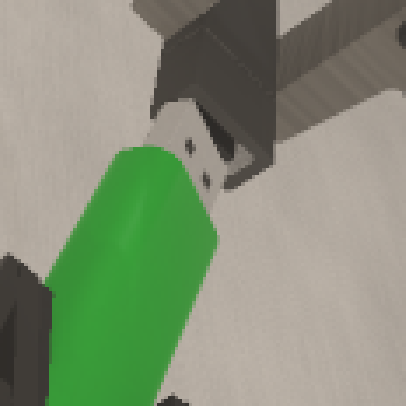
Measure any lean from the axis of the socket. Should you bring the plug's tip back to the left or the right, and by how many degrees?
The left, 13°
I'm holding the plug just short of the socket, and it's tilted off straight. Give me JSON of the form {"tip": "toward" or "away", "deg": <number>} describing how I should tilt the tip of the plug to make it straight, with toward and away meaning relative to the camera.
{"tip": "away", "deg": 4}
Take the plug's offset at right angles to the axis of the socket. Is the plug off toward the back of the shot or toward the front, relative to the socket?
Toward the front
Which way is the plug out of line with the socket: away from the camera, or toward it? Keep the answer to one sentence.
It is out of line toward the camera.
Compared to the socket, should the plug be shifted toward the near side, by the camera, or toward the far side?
Toward the far side, 2.0 mm.
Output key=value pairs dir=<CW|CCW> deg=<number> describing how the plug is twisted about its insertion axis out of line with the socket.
dir=CW deg=18
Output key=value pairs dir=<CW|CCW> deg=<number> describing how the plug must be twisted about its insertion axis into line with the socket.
dir=CCW deg=18
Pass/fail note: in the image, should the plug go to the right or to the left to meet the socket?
To the right
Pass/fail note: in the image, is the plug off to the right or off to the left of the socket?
Off to the left
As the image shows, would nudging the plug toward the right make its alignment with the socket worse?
No
